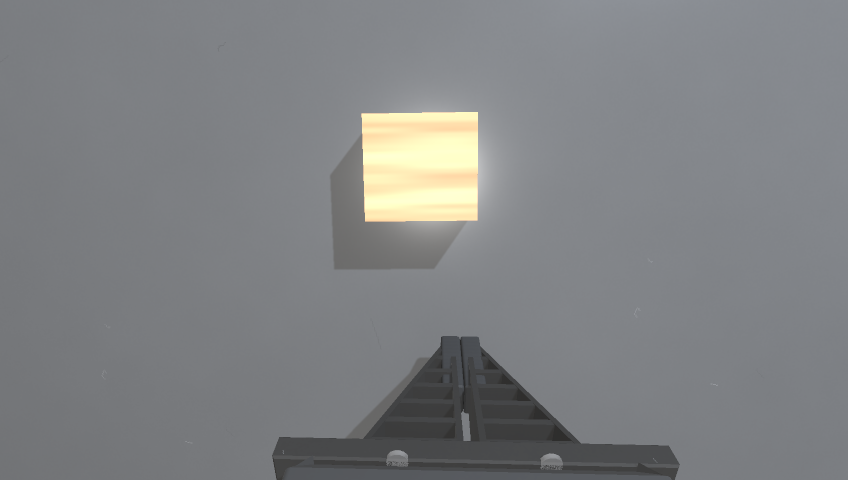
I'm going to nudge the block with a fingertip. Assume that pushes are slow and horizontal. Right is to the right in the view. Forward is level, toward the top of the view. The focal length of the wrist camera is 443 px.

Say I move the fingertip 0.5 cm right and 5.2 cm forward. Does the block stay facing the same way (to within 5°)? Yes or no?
No

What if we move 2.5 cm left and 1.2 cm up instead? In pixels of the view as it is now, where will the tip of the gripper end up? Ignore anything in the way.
(383, 362)

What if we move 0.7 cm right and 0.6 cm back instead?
(479, 366)
